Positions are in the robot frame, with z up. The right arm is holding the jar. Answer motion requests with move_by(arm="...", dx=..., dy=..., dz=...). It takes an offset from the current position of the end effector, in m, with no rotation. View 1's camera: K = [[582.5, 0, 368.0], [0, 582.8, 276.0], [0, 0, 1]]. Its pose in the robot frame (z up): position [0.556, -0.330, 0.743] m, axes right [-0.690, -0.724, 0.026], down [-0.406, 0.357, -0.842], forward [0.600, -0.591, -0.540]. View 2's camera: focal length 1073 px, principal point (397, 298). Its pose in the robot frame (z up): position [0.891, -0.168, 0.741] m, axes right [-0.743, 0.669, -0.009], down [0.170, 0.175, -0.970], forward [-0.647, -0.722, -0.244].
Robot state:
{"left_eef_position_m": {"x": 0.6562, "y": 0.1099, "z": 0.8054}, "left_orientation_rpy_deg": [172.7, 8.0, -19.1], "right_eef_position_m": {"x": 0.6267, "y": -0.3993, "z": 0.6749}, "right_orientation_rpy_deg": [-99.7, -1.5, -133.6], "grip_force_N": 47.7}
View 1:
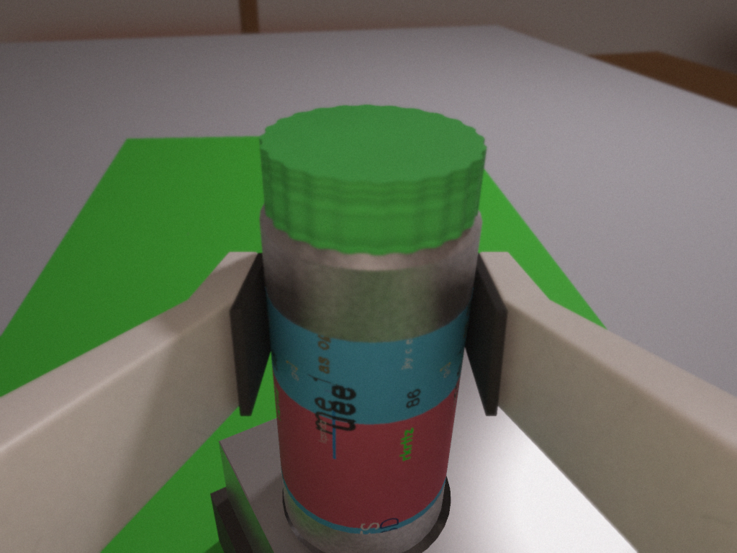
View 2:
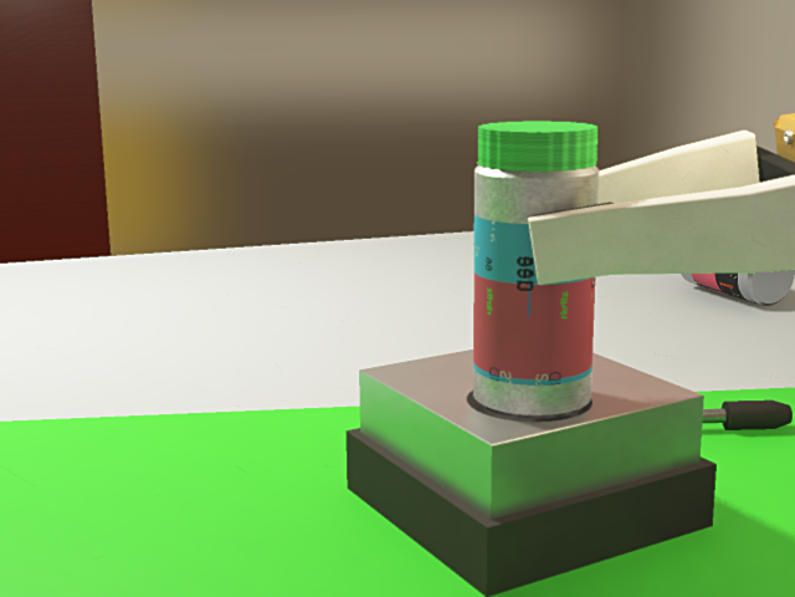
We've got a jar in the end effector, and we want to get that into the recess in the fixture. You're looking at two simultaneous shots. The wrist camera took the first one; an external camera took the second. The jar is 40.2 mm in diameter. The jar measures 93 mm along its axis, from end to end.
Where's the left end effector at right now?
{"x": 0.6562, "y": 0.1099, "z": 0.8054}
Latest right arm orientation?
[-99.7, -1.5, -133.6]
